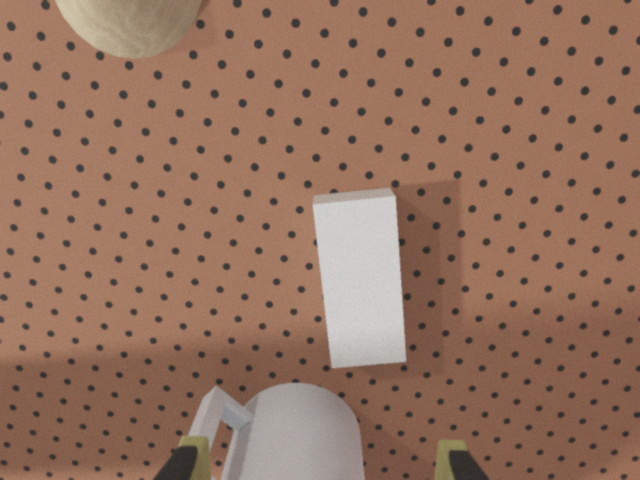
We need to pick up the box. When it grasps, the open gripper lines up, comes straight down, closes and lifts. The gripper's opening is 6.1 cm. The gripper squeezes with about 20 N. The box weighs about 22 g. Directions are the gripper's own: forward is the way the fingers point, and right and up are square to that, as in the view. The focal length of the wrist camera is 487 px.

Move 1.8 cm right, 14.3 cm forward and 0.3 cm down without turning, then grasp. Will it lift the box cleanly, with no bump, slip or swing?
Yes.
